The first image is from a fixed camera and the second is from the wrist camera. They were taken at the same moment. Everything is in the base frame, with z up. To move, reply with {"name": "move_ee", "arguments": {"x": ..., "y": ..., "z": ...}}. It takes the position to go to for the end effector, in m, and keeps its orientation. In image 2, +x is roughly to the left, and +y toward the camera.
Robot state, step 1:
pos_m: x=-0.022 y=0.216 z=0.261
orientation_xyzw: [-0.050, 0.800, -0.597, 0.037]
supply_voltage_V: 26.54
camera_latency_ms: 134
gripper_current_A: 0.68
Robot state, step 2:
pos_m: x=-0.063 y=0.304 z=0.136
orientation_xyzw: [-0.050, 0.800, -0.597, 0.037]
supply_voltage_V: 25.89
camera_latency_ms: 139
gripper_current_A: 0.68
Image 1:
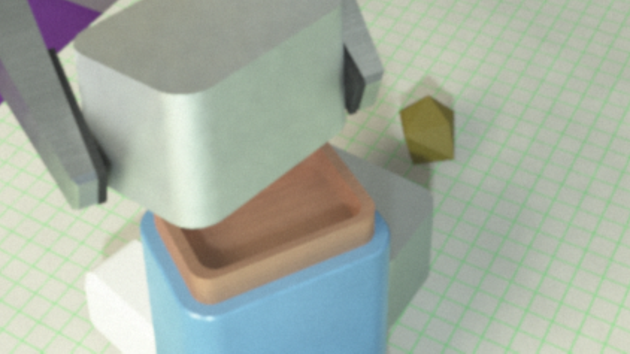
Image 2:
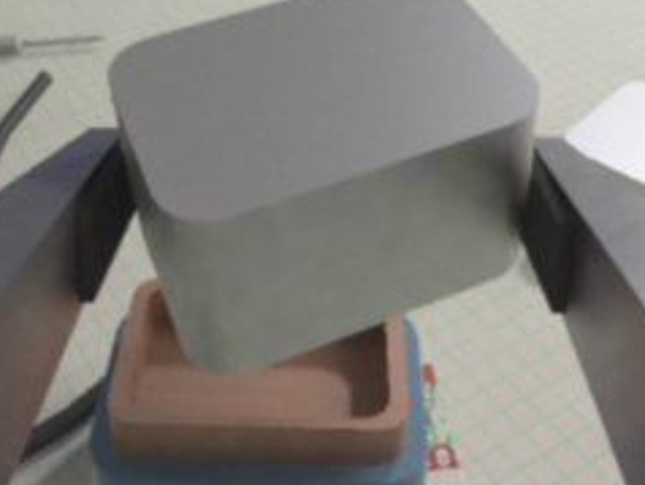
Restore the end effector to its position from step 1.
{"name": "move_ee", "arguments": {"x": -0.022, "y": 0.216, "z": 0.261}}
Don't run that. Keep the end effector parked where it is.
{"name": "move_ee", "arguments": {"x": -0.063, "y": 0.304, "z": 0.136}}
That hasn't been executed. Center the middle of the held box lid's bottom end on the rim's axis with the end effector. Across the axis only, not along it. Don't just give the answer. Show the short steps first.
Now at x=-0.063 y=0.304 z=0.136
Move by x=0.010 y=0.002 z=0.000
x: -0.063 + 0.010 = -0.053
y: 0.304 + 0.002 = 0.306
z: 0.136 + 0.000 = 0.136
Answer: {"name": "move_ee", "arguments": {"x": -0.053, "y": 0.306, "z": 0.136}}
